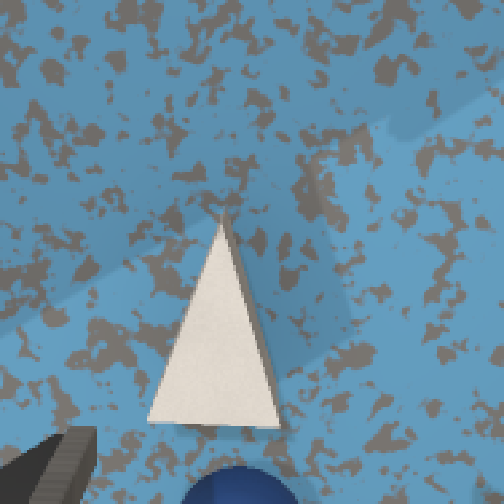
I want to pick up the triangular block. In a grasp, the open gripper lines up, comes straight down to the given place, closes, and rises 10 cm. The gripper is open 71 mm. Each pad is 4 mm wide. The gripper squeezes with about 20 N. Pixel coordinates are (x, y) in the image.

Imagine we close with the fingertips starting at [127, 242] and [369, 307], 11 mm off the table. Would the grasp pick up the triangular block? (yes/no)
yes
